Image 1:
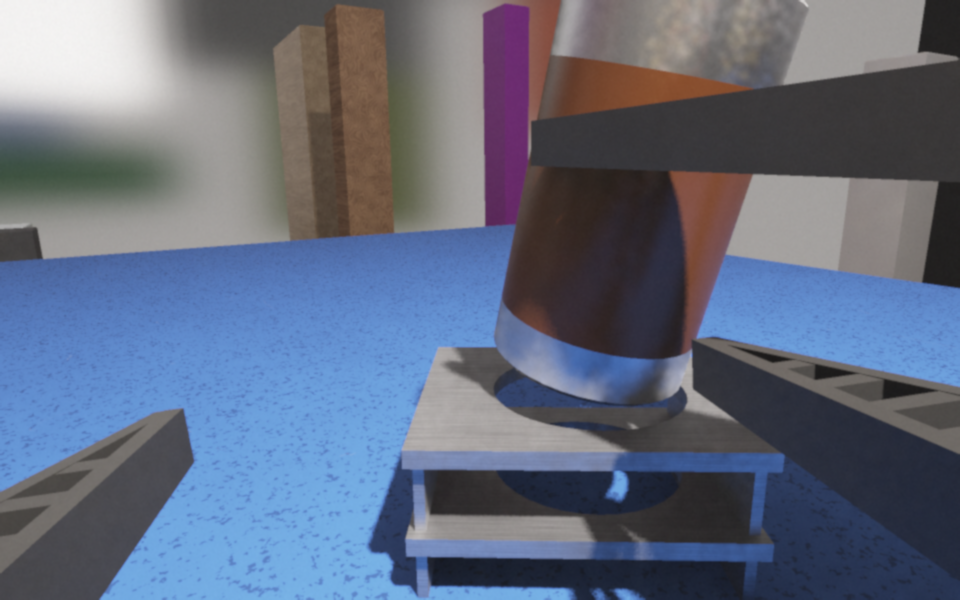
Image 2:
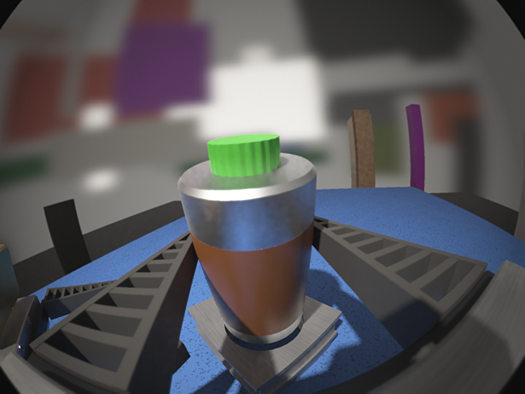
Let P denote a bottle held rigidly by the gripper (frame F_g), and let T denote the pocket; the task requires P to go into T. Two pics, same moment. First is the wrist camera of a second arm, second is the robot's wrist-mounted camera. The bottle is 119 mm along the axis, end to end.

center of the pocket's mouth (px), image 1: [587, 388]
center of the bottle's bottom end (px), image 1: [584, 357]
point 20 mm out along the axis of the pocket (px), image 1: [589, 329]
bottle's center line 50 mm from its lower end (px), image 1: [625, 205]
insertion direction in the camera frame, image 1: [0.01, 0.97, 0.23]
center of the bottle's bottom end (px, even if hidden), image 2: [262, 309]
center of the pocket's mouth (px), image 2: [263, 319]
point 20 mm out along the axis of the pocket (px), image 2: [261, 301]
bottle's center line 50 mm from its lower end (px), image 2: [256, 263]
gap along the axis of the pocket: 10 mm
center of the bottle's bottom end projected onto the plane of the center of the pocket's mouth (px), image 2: [263, 318]
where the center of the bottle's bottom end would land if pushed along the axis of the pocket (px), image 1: [583, 387]
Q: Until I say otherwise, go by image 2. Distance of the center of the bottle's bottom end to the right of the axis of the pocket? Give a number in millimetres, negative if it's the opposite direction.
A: 0
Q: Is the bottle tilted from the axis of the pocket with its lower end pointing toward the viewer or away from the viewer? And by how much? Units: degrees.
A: away, 13.5°
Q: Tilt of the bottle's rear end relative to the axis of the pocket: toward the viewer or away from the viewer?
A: toward
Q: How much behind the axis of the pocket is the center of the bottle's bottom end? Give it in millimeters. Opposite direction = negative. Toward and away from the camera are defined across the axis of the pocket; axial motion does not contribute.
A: 1
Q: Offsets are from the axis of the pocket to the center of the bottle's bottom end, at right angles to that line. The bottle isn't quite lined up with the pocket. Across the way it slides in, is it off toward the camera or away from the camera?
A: away
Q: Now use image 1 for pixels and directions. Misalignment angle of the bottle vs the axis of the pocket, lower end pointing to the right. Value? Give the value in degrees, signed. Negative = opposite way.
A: -12.0
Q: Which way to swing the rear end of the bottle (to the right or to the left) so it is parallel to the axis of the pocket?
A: left
